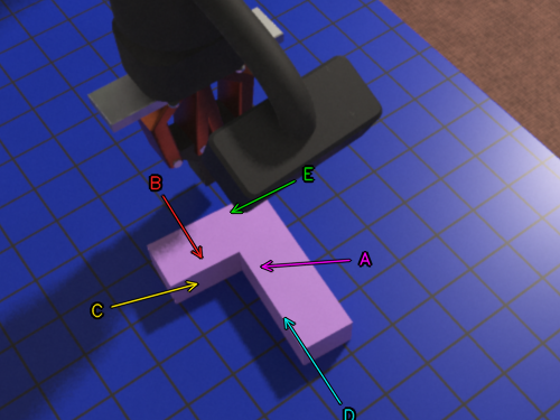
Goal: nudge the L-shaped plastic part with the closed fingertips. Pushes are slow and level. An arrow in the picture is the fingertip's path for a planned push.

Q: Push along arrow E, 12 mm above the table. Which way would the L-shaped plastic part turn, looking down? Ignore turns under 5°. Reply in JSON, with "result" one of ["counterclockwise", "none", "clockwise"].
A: {"result": "counterclockwise"}
